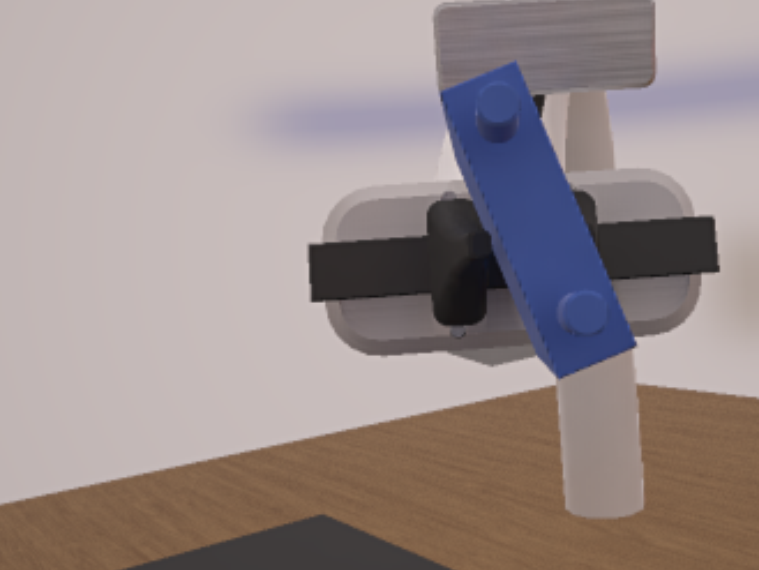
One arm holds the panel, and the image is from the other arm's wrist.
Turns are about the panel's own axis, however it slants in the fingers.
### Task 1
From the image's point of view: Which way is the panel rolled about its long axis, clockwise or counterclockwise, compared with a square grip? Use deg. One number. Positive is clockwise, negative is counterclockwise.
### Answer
-18
